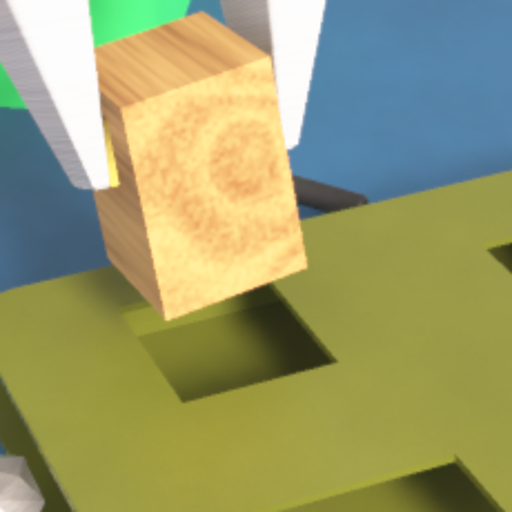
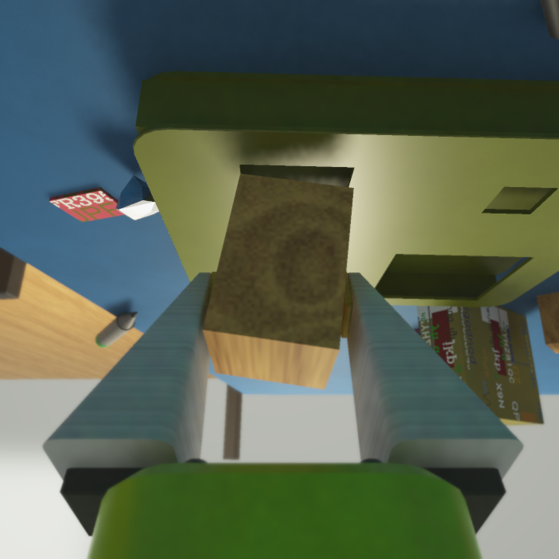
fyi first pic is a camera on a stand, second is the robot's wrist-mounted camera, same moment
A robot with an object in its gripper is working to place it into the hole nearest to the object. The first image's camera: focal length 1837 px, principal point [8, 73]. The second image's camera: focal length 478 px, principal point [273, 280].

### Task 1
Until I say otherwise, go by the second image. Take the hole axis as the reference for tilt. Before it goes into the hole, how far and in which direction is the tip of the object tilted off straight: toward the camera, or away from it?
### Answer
8.7° away from the camera
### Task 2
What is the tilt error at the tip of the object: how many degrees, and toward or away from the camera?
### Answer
8.7° away from the camera
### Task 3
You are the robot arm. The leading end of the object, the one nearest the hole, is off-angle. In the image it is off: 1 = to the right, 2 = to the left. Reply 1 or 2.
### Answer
1
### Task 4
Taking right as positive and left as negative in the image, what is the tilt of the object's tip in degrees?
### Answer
7.1°
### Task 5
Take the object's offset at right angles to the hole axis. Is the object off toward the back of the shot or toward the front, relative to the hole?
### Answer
Toward the front
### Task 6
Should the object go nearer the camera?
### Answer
No
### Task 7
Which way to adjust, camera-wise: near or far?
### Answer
Far.
